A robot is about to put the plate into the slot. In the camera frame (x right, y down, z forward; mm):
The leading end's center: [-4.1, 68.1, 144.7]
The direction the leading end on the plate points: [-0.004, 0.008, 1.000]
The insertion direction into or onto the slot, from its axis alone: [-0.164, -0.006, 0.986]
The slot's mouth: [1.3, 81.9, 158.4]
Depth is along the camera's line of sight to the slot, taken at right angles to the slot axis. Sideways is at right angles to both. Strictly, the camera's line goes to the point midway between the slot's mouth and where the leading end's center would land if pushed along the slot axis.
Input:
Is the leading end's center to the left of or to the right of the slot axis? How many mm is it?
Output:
Left, 3.1 mm
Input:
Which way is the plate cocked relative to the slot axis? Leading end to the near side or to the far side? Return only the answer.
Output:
Far side
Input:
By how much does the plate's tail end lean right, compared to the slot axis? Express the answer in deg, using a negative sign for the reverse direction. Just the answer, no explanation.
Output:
-9
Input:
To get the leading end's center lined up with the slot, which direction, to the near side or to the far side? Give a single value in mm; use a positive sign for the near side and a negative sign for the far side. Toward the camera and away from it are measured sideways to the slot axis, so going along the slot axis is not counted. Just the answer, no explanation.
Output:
-15.5
